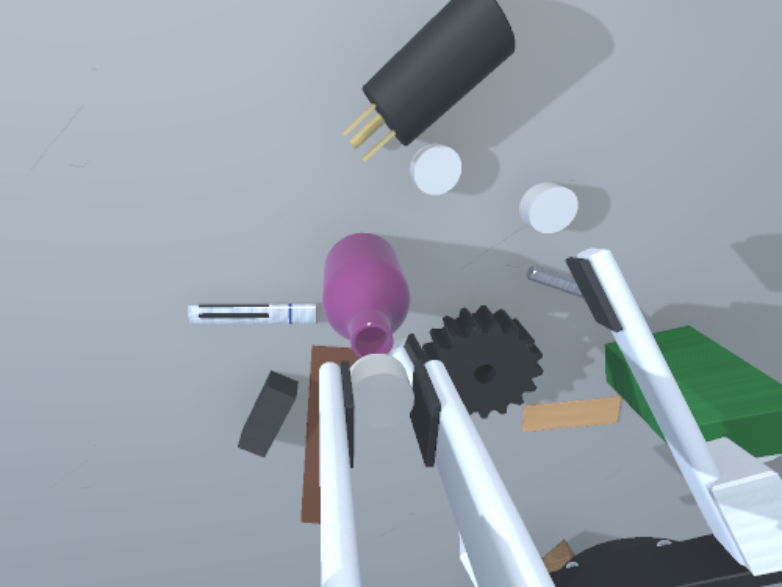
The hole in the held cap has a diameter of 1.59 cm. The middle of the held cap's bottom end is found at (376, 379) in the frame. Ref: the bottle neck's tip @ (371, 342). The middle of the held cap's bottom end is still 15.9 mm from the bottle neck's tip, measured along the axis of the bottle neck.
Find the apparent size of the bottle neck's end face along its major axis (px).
43
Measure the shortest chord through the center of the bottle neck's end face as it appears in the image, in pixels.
37
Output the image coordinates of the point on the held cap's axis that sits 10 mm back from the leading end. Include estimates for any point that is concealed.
(380, 395)
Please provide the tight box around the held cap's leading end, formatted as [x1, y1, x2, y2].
[346, 353, 406, 404]
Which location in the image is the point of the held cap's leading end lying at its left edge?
(346, 384)
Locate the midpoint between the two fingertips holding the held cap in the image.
(379, 388)
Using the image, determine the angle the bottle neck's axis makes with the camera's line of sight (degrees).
27
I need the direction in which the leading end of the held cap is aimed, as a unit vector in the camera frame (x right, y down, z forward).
[0.05, -0.47, 0.88]
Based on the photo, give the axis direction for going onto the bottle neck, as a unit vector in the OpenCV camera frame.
[0.09, -0.48, 0.87]
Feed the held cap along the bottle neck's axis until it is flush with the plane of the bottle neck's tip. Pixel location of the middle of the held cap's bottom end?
(373, 356)
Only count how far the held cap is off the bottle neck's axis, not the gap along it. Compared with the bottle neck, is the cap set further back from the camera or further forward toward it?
Further back
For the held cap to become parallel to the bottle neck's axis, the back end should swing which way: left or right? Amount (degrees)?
2 deg left
